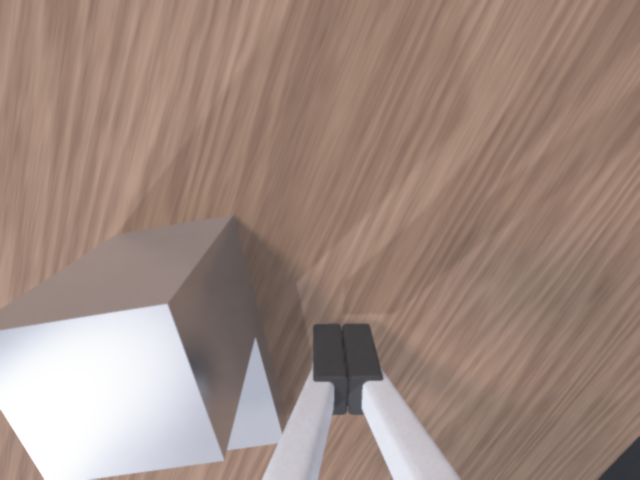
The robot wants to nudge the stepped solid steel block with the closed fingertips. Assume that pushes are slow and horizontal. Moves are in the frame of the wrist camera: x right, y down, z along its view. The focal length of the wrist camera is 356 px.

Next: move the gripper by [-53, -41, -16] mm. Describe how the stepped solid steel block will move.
It slides, and turns counterclockwise by about 30° (seen from above).

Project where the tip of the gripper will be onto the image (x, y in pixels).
[150, 207]

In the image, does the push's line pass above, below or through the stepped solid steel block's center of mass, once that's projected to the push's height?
Above it

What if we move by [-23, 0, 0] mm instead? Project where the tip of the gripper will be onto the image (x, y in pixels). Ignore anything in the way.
[268, 339]

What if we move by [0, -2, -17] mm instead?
[345, 351]

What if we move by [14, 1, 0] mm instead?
[384, 342]

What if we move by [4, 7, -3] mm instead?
[355, 366]
